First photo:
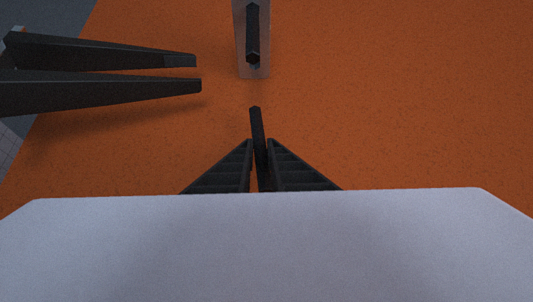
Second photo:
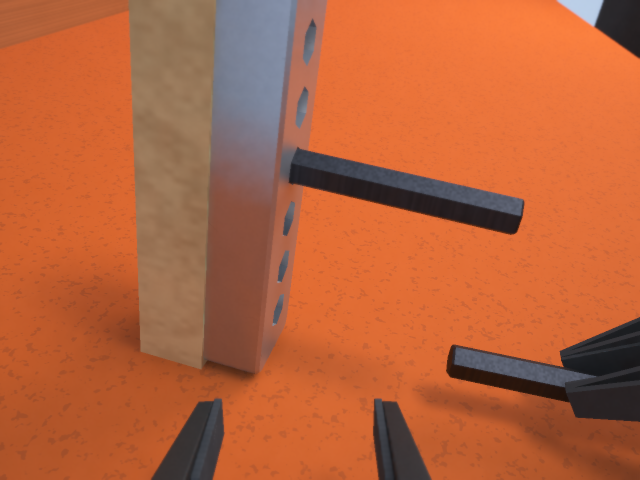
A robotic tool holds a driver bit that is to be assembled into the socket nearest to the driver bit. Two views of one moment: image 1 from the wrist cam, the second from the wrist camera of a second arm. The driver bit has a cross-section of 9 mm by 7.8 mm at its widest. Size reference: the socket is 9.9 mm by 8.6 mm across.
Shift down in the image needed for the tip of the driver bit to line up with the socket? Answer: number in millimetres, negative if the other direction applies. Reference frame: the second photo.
-1.0

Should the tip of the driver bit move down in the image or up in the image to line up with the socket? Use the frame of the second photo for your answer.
Up

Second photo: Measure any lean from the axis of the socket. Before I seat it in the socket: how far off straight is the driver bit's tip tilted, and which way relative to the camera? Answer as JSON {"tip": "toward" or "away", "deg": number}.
{"tip": "toward", "deg": 4}

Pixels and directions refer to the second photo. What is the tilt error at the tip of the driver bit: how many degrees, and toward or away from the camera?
4° toward the camera

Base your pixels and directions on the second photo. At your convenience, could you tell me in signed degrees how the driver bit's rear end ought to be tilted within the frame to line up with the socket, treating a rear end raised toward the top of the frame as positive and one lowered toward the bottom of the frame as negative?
-3°

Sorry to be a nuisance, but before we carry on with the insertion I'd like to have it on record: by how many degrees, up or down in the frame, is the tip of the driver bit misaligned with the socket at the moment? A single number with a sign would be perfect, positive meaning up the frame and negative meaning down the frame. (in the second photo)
-3°

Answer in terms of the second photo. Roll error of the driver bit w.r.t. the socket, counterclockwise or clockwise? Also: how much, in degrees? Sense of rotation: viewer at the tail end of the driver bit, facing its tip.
0 degrees
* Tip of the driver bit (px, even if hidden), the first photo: (254, 109)
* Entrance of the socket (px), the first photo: (254, 64)
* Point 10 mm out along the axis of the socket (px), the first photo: (254, 73)
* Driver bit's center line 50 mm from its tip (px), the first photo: (263, 172)
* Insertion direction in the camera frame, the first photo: [-0.03, -0.81, 0.58]
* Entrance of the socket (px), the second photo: (278, 309)
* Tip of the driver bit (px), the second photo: (449, 360)
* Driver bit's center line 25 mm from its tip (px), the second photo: (546, 380)
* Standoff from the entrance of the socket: 47.0 mm
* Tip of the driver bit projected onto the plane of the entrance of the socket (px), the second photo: (277, 313)
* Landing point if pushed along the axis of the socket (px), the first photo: (254, 66)

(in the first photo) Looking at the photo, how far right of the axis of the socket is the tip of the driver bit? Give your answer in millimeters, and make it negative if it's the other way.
-0.3
